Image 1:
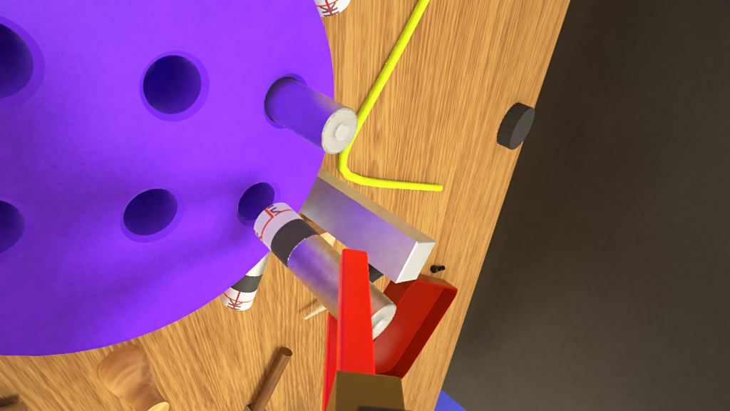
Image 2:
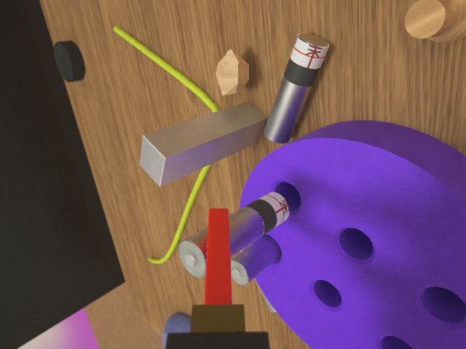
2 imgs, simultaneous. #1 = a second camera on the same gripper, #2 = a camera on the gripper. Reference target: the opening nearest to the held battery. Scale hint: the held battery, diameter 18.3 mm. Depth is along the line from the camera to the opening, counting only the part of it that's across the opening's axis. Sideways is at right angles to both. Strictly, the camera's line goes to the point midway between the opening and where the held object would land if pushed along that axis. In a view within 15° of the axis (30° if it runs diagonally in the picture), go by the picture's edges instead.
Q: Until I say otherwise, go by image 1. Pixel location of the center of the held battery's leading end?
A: [272, 220]
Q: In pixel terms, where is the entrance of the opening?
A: [259, 203]
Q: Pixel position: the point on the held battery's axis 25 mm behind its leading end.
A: [308, 255]
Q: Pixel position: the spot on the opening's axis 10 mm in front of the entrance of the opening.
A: [273, 214]
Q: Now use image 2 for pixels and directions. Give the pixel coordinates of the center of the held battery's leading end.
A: [276, 206]
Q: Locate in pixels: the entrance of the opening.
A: [285, 197]
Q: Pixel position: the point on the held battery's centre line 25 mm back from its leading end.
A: [248, 223]
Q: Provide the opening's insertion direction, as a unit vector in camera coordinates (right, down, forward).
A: [0.69, -0.35, 0.64]
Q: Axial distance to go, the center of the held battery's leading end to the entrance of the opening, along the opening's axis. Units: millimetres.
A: 12.3 mm
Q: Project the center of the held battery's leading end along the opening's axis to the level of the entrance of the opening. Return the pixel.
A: [288, 198]
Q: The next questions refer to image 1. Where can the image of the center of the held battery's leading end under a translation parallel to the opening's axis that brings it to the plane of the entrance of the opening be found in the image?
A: [254, 206]
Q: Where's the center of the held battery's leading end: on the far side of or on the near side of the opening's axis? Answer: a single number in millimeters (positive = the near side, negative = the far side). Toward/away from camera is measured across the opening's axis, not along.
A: 1.1
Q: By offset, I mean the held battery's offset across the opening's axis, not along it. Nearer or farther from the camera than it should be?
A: nearer
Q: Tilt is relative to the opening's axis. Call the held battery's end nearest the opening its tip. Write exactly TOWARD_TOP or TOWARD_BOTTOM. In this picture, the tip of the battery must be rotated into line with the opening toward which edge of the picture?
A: TOWARD_BOTTOM
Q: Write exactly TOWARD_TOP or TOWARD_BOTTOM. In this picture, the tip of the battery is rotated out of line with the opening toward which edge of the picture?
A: TOWARD_TOP
